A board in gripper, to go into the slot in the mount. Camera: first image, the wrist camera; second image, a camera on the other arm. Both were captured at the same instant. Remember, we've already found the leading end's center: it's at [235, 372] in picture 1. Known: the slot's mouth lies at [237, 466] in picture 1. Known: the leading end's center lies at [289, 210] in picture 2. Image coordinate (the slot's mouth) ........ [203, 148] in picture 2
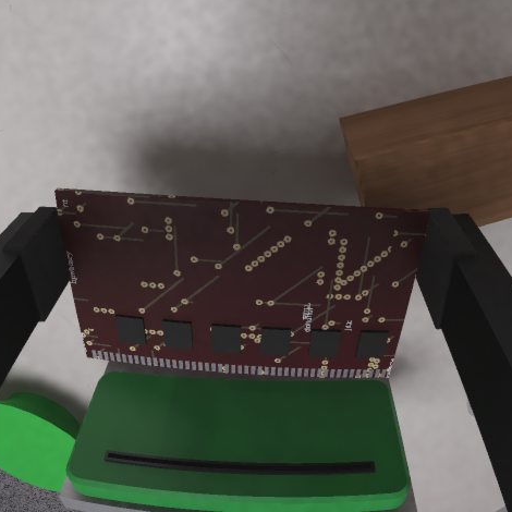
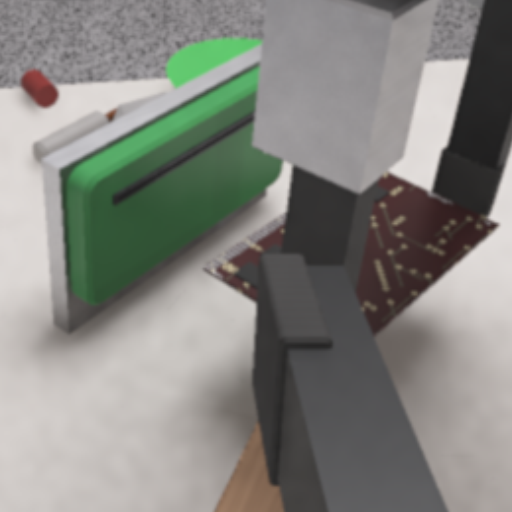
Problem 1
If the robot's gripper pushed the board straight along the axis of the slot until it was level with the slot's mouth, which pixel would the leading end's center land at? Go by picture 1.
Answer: [240, 449]

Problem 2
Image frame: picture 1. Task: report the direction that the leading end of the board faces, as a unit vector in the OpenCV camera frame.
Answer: [-0.06, 0.91, 0.41]

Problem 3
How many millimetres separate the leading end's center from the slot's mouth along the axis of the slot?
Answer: 42.7 mm

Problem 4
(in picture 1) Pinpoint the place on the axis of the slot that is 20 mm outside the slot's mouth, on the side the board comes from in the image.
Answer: [234, 435]

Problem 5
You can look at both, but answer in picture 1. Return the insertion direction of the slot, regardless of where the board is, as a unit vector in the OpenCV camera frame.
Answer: [-0.02, 0.91, 0.41]

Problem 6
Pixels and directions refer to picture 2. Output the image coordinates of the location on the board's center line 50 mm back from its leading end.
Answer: [408, 274]

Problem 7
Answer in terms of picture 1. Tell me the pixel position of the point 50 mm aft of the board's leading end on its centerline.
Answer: [237, 231]

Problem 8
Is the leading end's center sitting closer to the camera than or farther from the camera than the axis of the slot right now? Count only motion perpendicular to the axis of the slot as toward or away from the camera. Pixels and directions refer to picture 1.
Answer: farther

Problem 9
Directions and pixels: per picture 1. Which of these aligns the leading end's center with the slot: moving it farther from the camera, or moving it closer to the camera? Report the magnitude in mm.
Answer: closer, 7.7 mm

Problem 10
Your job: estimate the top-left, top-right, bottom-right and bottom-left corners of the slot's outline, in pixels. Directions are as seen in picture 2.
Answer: [121, 195], [272, 104], [272, 108], [121, 199]

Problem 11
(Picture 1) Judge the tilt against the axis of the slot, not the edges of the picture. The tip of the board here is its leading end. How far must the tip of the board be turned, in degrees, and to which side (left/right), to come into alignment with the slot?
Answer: 3 degrees, right

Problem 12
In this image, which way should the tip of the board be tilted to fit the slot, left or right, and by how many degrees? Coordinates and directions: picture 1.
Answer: Right, 3 degrees

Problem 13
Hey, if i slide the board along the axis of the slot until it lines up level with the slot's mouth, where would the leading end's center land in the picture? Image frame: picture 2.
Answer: [200, 166]

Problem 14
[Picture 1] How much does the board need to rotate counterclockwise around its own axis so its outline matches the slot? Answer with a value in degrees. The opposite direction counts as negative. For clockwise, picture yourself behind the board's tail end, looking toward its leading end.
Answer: 0

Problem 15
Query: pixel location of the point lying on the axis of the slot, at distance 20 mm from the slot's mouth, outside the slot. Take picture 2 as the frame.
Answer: [243, 167]

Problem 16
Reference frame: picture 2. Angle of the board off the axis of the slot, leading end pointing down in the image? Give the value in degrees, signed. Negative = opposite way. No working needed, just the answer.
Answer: -2
